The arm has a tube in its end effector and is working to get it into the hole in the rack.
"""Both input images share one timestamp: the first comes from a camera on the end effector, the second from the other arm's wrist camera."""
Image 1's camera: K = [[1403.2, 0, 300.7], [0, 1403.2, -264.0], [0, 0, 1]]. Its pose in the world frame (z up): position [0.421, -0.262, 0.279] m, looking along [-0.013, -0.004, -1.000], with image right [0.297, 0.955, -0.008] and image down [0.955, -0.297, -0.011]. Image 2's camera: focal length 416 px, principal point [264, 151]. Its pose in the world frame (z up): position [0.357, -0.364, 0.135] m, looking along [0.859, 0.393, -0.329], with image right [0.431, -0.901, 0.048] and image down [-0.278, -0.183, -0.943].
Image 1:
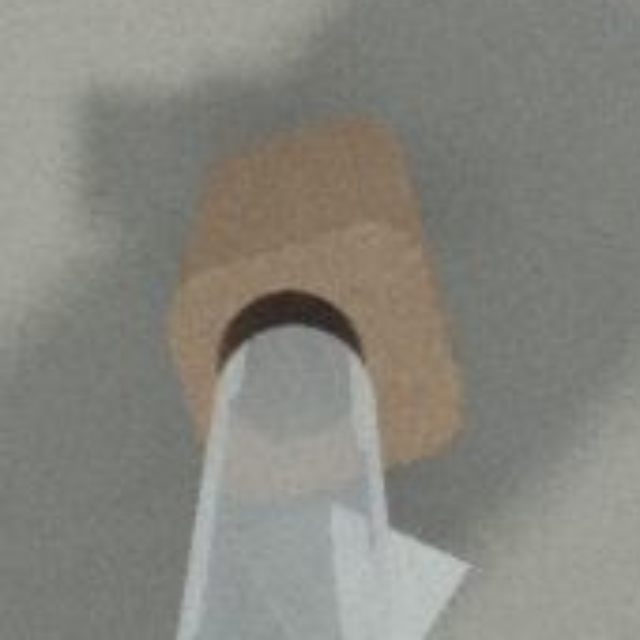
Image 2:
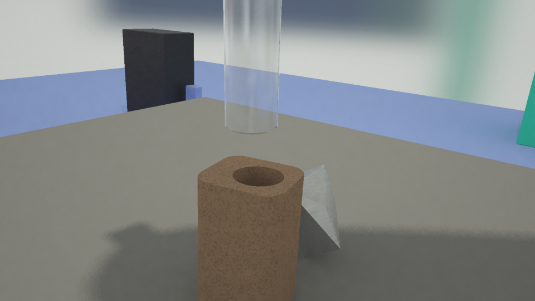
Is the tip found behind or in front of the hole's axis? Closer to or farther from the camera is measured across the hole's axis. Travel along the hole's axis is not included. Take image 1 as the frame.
In front
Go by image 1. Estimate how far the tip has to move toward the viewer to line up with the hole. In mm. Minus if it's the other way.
-4.6
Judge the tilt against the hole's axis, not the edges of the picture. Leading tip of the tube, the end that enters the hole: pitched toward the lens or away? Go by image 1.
Away
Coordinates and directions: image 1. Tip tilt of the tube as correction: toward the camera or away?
As correction, the tip should be tilted 2° toward the camera.
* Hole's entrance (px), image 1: [290, 365]
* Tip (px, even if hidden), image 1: [294, 403]
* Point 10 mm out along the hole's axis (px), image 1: [289, 395]
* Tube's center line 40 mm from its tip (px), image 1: [290, 563]
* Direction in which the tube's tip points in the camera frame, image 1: [0.01, 0.05, 1.00]
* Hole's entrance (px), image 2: [258, 175]
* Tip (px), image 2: [251, 127]
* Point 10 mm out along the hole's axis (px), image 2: [259, 154]
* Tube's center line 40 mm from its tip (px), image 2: [252, 25]
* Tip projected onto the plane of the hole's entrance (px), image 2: [249, 177]
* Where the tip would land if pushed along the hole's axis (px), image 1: [296, 334]
